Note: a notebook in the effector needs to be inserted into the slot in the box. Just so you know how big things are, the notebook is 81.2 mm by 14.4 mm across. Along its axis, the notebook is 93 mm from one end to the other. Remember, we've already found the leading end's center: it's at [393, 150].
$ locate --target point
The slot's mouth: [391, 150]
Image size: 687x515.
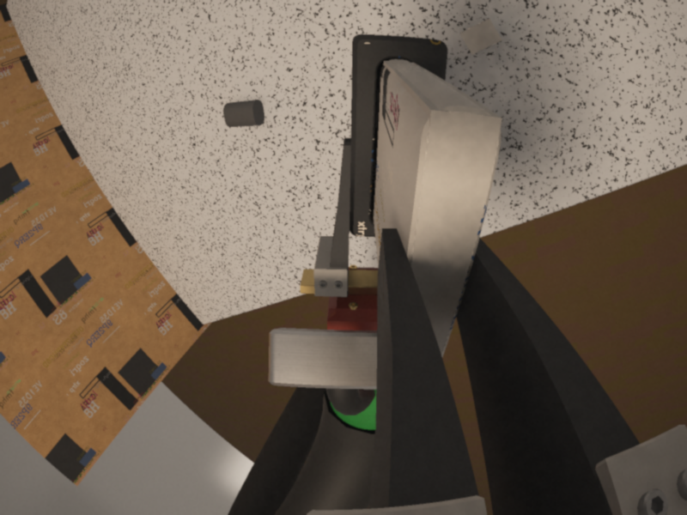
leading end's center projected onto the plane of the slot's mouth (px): [393, 149]
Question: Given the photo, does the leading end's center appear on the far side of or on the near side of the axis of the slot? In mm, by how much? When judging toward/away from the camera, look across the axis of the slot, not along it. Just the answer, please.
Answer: 0 mm
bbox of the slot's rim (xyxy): [370, 58, 415, 227]
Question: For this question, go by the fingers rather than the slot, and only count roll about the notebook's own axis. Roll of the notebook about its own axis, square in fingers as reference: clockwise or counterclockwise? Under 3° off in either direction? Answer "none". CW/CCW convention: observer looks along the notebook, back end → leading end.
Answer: none
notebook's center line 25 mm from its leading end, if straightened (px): [400, 172]
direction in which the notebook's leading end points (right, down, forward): [0.03, -0.60, 0.80]
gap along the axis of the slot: 2 mm
